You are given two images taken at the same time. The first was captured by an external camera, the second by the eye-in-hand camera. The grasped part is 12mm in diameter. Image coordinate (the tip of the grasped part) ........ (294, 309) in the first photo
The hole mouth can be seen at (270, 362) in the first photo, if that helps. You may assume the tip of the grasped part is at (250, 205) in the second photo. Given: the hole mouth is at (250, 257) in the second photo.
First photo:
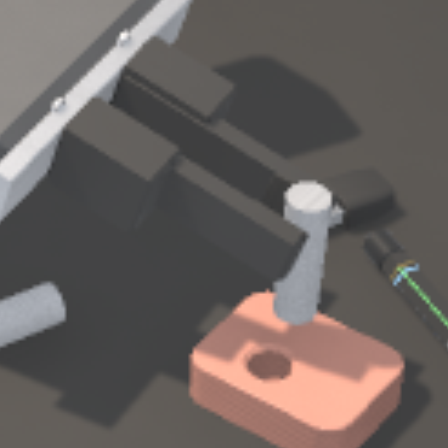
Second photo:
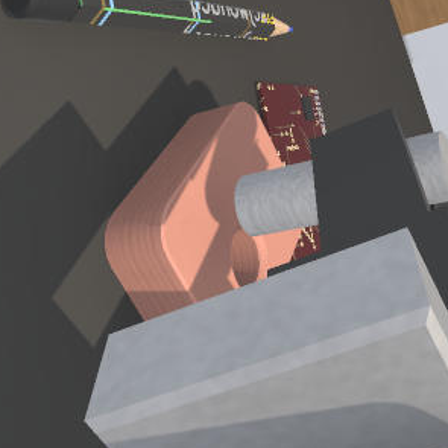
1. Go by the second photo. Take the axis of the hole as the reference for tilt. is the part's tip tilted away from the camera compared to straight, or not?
no
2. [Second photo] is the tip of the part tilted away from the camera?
no
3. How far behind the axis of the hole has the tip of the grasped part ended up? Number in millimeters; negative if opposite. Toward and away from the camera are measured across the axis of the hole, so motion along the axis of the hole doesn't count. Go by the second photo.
-10.2
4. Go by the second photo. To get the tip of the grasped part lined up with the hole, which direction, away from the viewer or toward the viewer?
away
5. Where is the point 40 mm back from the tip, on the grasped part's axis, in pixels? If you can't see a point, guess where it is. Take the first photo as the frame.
(308, 198)
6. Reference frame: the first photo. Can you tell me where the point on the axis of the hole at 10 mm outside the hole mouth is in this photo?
(272, 335)
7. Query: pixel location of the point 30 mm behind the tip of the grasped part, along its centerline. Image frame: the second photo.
(392, 176)
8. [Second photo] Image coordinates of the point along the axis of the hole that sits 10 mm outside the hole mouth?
(290, 252)
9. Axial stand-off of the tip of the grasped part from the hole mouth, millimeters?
8.0 mm
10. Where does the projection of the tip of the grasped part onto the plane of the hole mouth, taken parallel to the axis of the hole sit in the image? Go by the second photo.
(217, 211)
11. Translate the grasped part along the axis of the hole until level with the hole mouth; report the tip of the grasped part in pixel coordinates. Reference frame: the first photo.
(292, 330)
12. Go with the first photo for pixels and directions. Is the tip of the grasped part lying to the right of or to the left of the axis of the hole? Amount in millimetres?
right, 5.4 mm
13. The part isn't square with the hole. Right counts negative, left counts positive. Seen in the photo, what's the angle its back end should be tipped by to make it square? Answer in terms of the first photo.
2°
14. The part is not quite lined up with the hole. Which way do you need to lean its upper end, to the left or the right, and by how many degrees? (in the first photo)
To the left, 2°
